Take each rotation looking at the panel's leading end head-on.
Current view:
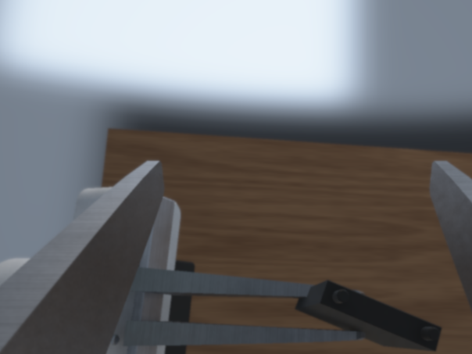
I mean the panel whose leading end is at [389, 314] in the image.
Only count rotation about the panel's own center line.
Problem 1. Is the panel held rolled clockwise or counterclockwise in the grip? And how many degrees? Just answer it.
clockwise, 19°
